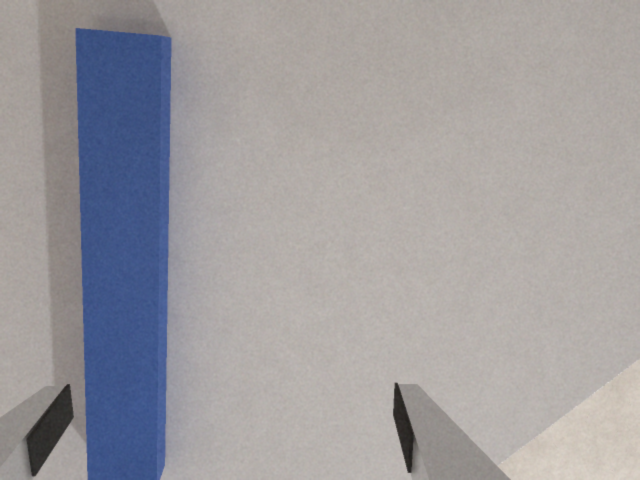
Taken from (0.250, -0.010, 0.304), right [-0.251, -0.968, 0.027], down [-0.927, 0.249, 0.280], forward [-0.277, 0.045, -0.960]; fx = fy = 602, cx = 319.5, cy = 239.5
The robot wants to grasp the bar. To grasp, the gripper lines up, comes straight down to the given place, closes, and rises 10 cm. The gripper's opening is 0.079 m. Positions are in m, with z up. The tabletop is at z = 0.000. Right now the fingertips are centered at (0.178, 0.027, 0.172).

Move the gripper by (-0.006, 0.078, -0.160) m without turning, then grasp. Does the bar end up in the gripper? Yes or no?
Yes
